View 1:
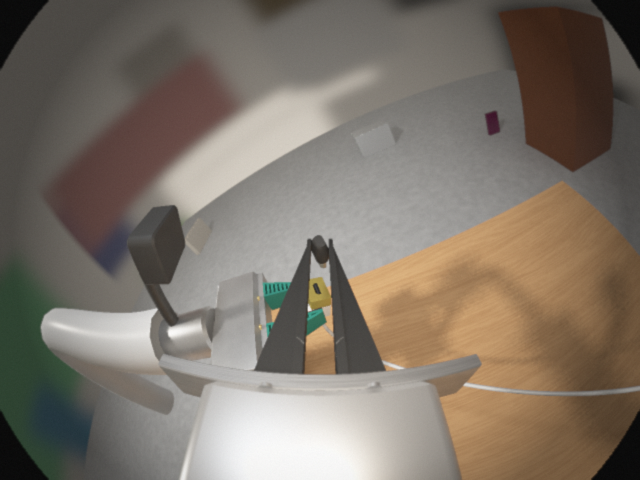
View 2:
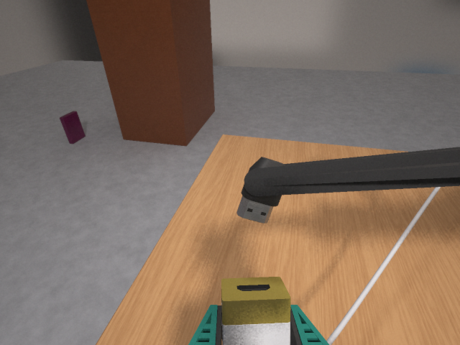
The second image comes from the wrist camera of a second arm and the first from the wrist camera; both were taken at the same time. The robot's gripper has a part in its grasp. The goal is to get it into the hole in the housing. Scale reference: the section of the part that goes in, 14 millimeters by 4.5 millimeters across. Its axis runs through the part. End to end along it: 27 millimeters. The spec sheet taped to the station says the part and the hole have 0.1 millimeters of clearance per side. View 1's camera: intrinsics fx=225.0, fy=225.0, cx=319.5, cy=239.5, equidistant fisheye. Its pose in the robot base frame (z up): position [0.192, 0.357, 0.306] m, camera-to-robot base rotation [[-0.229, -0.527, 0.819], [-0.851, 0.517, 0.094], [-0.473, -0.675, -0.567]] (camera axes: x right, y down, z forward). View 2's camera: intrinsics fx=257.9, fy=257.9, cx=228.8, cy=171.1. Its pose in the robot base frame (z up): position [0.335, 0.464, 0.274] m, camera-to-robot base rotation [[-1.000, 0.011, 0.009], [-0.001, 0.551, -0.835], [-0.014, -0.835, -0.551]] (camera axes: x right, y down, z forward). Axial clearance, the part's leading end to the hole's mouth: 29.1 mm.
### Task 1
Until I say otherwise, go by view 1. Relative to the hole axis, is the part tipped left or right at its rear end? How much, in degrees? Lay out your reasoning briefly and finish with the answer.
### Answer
Tip at (320, 261)
20 mm back along its center line: (319, 246)
If it were straight, that would be at (320, 240)
The difference has a component of 0.6 px left
At about 1.39 px/mm, that's 0.6 / 1.39 = 0.4 mm
Its rear end leans asin(0.4 / 20) = 1° that way, so its tip points right
Final answer: 1 deg left
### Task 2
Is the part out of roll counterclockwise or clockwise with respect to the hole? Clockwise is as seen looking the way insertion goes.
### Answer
Counterclockwise
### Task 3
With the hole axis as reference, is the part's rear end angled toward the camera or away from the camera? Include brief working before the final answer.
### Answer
If it were straight, the part would be seen about 52° from end-on
It's seen about 32° from end-on
Its rear end leans 52 - 32 = 20° toward the camera, so its tip points away from the camera
Final answer: Toward
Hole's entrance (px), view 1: (316, 288)
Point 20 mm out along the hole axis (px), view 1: (316, 271)
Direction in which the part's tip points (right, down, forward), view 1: [0.02, 0.61, 0.79]
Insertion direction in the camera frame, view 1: [0.00, 0.84, 0.54]
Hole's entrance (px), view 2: (253, 287)
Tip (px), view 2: (252, 219)
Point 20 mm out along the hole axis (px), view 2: (253, 242)
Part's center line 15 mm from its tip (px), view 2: (263, 187)
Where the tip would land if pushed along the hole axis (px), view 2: (252, 283)
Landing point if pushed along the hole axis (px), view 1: (320, 287)
